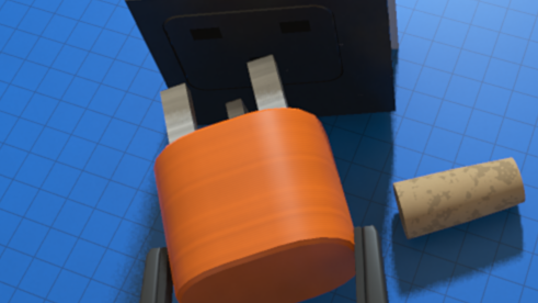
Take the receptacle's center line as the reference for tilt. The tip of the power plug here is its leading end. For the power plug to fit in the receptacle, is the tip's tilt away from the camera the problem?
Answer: Yes
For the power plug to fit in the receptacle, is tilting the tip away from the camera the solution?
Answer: No
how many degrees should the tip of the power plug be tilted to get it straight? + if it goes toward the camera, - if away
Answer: +2°
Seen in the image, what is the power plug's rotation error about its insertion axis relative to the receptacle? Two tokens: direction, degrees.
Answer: anticlockwise 5
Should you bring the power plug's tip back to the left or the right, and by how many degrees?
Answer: The right, 13°
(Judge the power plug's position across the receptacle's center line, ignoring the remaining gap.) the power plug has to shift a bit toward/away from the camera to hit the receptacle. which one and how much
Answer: toward, 3.4 mm
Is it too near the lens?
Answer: No
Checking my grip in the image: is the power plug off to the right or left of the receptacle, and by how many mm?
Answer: Left, 6.7 mm
